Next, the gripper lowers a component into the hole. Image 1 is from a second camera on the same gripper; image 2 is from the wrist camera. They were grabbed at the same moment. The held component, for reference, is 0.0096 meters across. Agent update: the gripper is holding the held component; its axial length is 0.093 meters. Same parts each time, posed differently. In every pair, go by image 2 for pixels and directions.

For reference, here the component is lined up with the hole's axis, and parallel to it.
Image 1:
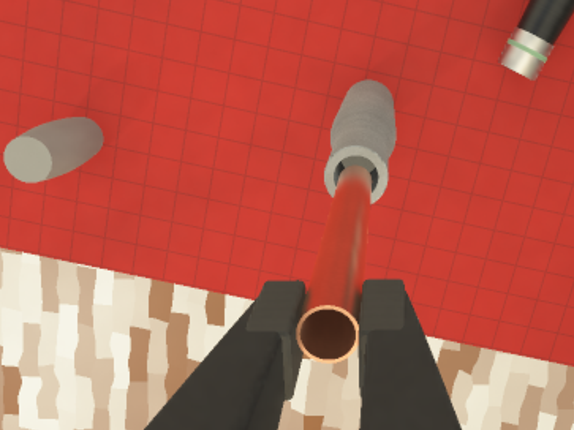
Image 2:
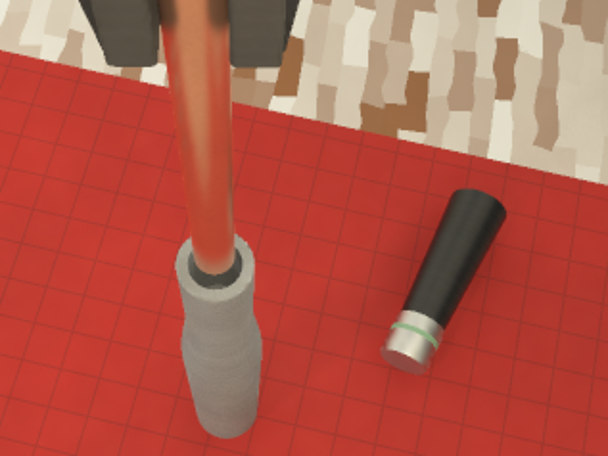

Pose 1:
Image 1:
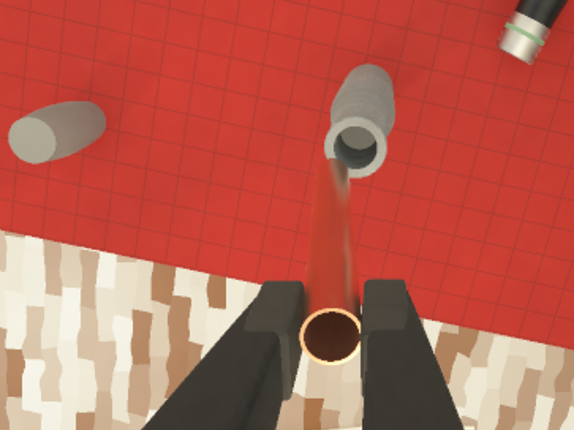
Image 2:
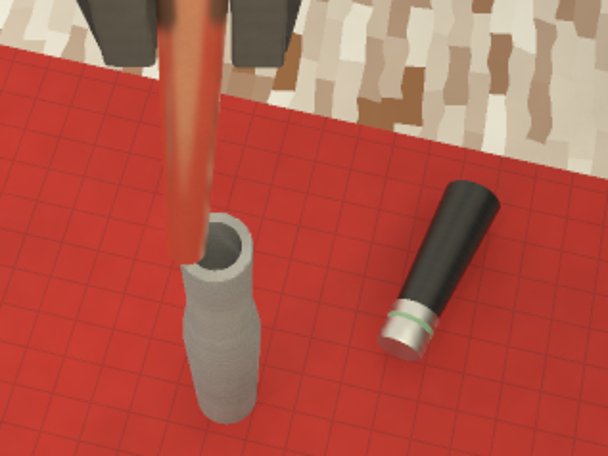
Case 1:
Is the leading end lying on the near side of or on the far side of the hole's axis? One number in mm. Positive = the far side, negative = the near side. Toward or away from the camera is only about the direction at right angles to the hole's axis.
-4
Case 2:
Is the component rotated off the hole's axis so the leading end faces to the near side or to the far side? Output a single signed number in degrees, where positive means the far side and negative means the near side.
2
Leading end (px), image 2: (186, 245)
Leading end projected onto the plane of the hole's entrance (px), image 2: (189, 265)
